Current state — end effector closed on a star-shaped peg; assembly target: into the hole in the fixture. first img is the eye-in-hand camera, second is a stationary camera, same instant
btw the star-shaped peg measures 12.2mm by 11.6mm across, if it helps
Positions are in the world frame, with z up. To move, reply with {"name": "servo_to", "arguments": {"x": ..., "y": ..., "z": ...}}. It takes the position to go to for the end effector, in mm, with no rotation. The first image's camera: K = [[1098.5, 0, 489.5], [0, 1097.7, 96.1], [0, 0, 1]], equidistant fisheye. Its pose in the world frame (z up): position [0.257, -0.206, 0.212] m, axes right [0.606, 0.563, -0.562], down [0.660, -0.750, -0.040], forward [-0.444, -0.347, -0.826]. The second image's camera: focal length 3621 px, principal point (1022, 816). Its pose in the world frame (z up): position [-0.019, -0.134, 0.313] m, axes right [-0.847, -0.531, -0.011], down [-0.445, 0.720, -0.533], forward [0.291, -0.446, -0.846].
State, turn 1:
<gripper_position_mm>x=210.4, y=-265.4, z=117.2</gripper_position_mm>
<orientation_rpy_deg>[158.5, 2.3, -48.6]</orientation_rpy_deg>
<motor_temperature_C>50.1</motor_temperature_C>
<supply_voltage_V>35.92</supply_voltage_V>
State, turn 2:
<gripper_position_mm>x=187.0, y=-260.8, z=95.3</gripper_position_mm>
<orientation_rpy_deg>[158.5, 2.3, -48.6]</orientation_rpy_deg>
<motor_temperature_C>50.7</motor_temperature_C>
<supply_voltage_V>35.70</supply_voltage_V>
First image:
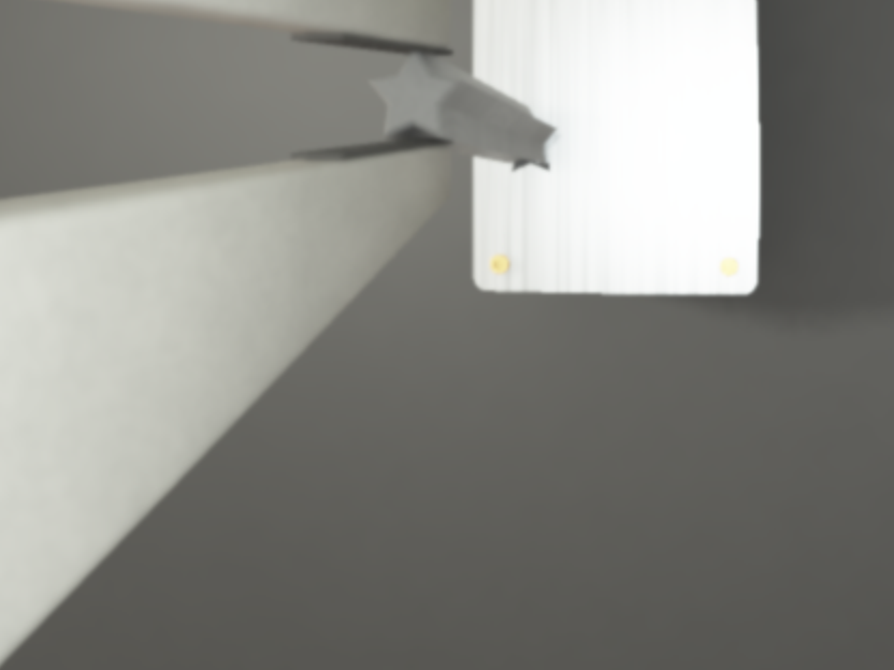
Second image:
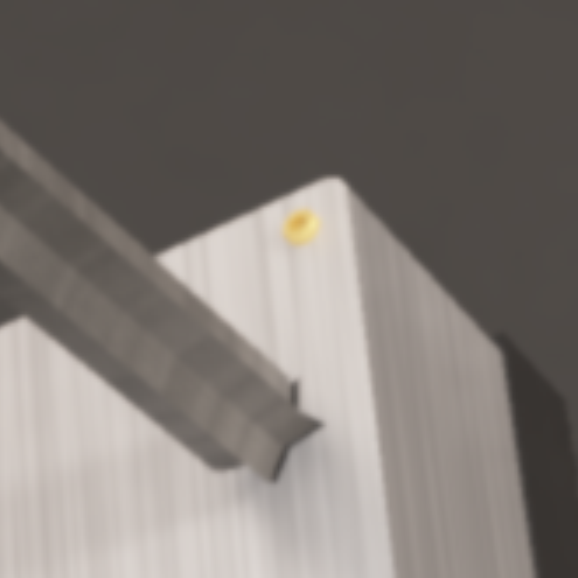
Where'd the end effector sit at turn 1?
x=210.4, y=-265.4, z=117.2
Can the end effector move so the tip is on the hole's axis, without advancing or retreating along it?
{"name": "servo_to", "arguments": {"x": 188.2, "y": -261.6, "z": 95.2}}
